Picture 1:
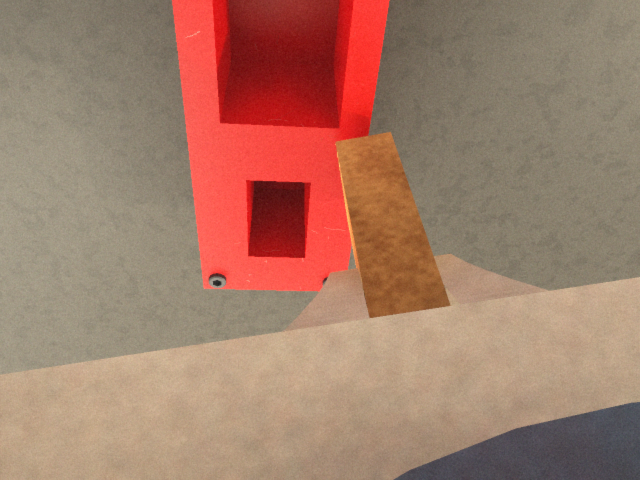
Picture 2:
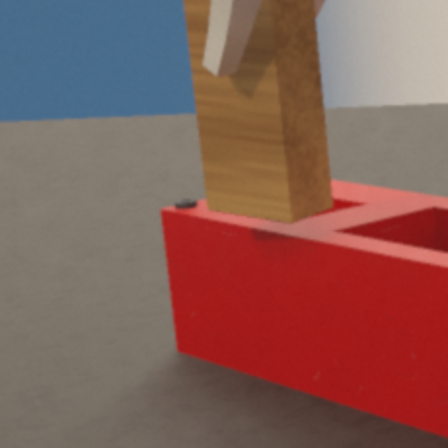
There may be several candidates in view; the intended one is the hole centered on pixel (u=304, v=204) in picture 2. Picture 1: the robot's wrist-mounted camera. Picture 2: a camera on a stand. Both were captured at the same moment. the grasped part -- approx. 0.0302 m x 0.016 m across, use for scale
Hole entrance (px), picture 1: (277, 221)
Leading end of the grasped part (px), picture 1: (367, 179)
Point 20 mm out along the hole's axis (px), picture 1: (276, 264)
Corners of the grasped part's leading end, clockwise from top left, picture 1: (335, 140), (390, 131), (397, 213), (347, 221)
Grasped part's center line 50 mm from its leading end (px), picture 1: (398, 299)
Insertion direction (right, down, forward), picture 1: [-0.03, -0.70, 0.72]
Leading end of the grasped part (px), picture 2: (270, 209)
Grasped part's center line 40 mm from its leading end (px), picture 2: (254, 61)
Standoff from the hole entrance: 0.0063 m
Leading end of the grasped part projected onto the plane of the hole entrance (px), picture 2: (272, 232)
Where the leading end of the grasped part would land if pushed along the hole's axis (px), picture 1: (366, 166)
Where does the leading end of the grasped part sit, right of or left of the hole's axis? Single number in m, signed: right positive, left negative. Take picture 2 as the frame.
-0.0093
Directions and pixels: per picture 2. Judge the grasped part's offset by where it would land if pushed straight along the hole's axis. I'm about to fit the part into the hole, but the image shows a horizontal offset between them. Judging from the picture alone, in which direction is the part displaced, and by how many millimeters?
Left, 9.3 mm.
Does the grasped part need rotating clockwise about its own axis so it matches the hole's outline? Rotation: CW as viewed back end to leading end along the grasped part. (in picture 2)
Yes
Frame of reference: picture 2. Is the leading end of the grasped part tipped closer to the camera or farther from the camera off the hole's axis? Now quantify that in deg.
Farther, 5 degrees
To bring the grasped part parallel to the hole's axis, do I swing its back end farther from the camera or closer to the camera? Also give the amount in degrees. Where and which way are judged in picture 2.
Farther, 5 degrees
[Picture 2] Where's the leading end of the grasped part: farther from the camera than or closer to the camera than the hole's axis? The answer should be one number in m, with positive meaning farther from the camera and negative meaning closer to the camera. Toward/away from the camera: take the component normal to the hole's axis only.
-0.0352
